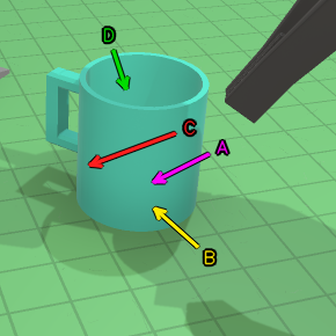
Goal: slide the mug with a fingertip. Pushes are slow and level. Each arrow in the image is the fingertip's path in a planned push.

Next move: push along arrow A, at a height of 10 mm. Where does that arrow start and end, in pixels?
From [208, 154] to [154, 181]

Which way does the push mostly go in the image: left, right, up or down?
left

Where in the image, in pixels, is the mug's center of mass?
[130, 145]

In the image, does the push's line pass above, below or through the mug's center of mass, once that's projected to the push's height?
Below it

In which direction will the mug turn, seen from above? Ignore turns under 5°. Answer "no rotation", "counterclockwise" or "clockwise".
clockwise
